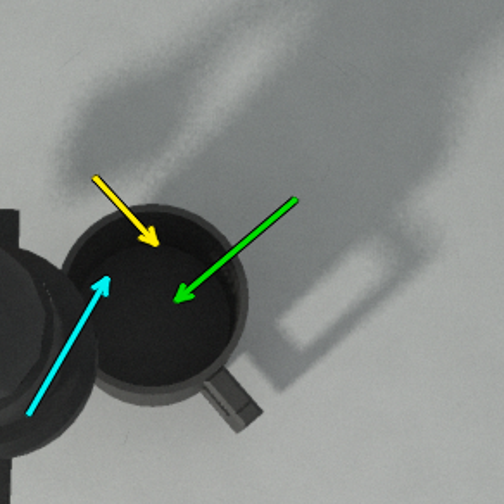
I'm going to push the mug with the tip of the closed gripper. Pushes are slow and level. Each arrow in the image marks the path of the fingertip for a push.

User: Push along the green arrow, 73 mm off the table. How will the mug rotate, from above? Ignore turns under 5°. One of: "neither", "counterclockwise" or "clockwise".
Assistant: neither
